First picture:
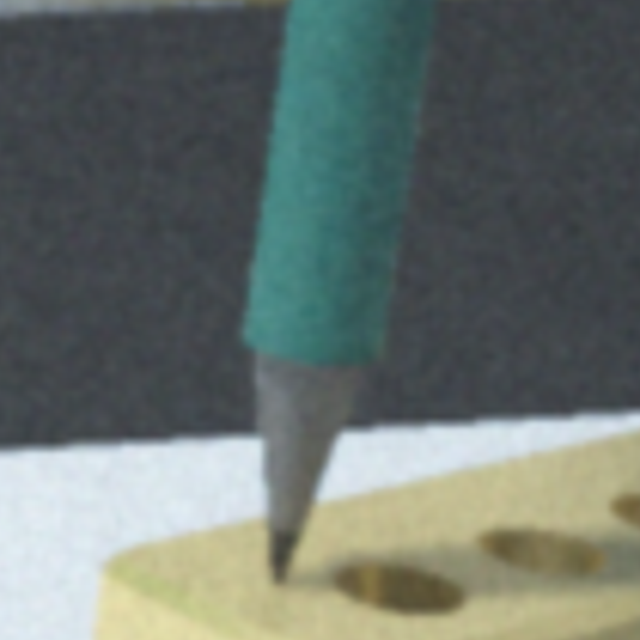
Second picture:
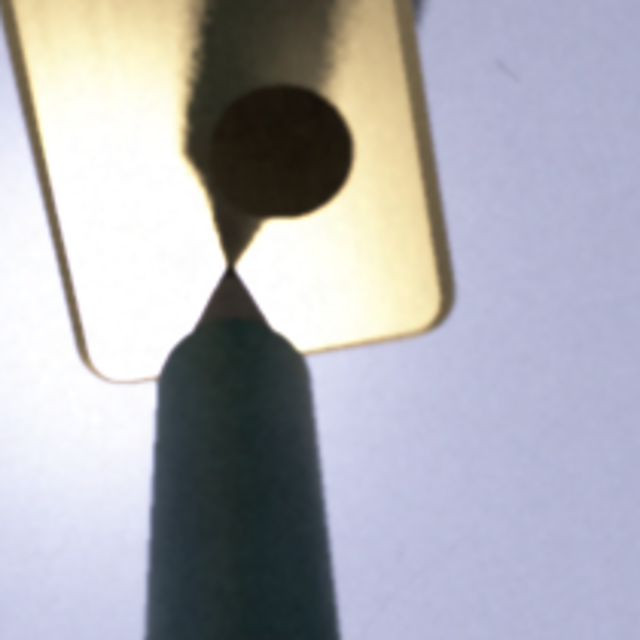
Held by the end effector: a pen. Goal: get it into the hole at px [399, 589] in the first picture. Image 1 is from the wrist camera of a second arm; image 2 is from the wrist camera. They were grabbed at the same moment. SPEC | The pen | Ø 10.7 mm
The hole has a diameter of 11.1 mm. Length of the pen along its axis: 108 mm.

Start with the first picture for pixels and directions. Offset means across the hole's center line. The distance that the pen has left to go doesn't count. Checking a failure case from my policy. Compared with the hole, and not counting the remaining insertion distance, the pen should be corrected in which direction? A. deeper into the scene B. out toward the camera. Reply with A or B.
A
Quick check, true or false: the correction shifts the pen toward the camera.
False
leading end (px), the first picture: x=277, y=582
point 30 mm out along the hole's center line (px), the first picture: x=459, y=231
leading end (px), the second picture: x=230, y=269
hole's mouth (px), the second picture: x=281, y=153
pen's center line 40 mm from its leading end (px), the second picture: x=239, y=544
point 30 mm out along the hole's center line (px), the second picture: x=300, y=322
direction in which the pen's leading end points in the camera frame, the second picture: [-0.02, -0.33, 0.95]
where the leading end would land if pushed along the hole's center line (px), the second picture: x=230, y=268
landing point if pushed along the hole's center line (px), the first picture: x=277, y=584
